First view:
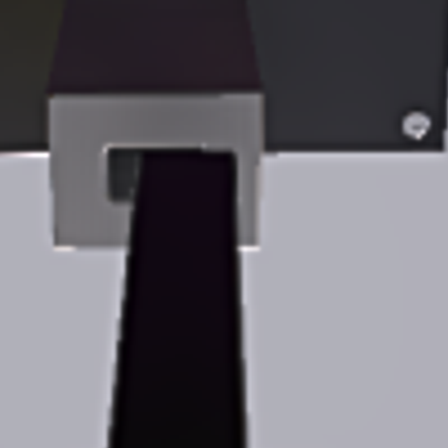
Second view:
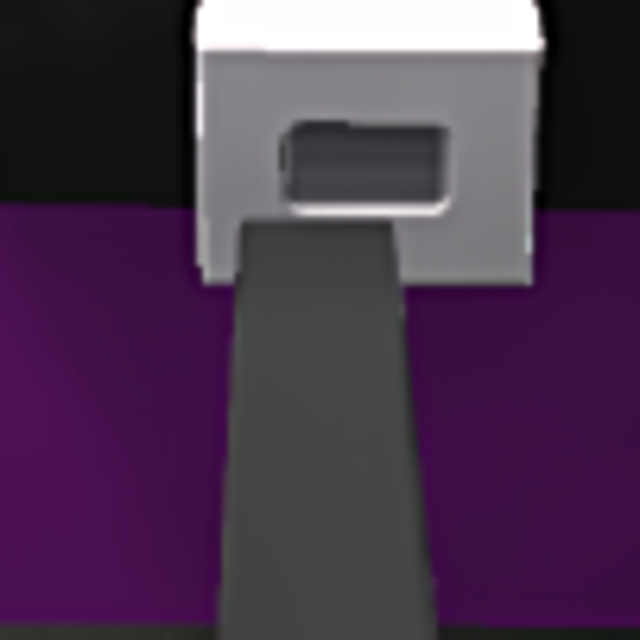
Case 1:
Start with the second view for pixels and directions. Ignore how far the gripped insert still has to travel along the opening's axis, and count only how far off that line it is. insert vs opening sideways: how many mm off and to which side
4.1 mm, left

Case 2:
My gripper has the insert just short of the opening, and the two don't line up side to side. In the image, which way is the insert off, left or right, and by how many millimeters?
Left, 4.1 mm

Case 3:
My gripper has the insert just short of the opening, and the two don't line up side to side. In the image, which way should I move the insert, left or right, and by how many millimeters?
Right, 4.1 mm

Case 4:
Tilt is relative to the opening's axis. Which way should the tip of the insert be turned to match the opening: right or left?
Right

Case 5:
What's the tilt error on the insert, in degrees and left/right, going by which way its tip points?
2° left

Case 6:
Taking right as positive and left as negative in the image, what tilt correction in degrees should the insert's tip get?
2°

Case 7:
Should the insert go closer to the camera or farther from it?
Closer

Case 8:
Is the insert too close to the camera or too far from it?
Too far

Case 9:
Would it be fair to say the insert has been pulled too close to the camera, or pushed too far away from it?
pushed

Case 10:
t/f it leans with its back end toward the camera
true
